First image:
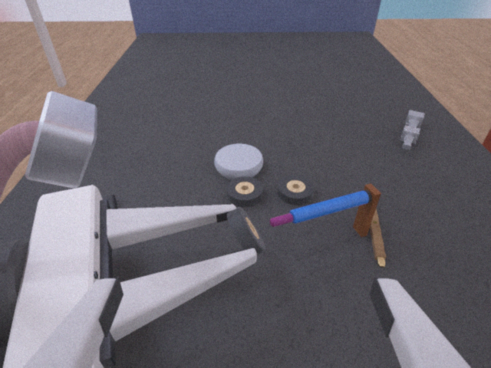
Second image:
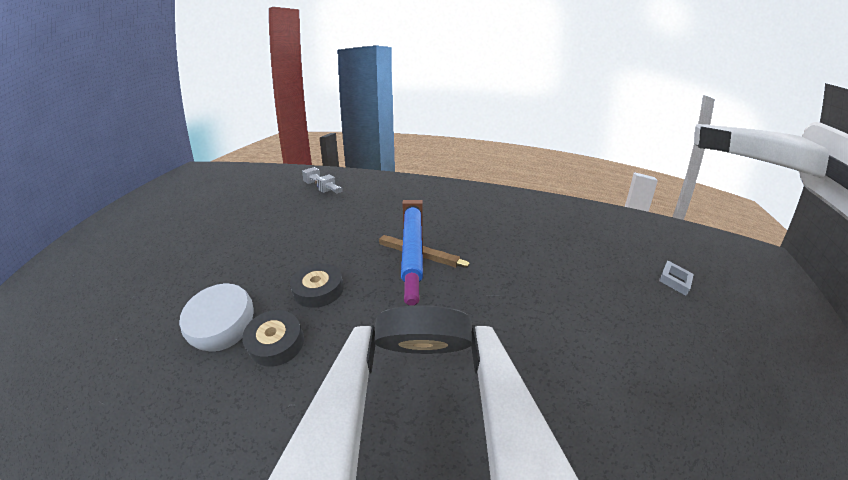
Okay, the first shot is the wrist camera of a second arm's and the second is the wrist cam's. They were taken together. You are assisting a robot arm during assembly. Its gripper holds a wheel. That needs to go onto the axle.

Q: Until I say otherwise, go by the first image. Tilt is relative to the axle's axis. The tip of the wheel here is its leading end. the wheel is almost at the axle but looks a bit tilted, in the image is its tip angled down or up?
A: its tip is angled up.
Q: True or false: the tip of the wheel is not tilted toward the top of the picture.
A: False
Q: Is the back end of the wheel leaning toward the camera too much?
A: No
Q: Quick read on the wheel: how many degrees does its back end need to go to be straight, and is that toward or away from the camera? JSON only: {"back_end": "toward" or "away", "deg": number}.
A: {"back_end": "toward", "deg": 22.5}
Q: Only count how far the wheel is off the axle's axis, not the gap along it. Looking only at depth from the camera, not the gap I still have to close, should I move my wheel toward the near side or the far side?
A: Toward the far side.
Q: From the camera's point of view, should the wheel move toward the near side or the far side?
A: Toward the far side.
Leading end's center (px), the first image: (252, 227)
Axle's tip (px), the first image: (270, 223)
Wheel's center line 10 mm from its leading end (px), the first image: (241, 234)
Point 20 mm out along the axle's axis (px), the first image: (247, 229)
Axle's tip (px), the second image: (411, 302)
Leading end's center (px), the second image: (423, 320)
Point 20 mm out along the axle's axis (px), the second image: (411, 334)
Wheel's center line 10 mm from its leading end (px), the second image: (423, 343)
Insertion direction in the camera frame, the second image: [-0.02, -0.52, 0.85]
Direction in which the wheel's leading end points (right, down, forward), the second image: [0.02, -0.85, 0.52]
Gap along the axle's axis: 17.6 mm
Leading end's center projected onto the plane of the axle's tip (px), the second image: (422, 291)
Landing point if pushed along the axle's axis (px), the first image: (273, 222)
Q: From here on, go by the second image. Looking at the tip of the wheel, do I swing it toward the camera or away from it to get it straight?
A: Away
